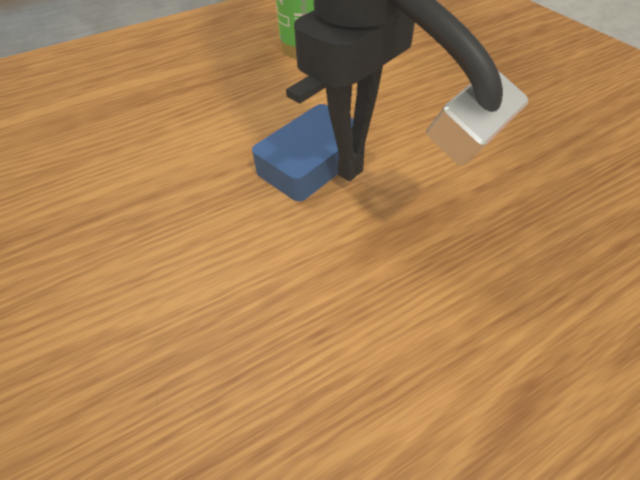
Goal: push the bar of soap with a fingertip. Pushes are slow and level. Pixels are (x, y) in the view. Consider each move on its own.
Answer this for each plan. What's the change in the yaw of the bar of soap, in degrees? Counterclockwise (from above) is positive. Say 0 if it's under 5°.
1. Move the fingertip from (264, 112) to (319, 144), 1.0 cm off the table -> -14
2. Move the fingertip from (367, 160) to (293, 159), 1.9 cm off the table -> -23
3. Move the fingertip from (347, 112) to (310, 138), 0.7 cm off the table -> 14
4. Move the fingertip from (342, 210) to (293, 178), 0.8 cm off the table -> -21
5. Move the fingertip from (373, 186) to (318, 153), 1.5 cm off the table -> 0
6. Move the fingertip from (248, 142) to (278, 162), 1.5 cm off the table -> 22
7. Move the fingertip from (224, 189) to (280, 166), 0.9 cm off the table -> 0
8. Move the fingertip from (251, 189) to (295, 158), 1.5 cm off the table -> 0
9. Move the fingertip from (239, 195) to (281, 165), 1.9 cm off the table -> 0
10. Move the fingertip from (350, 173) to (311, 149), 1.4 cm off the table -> 0
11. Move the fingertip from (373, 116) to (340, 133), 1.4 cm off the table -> 0
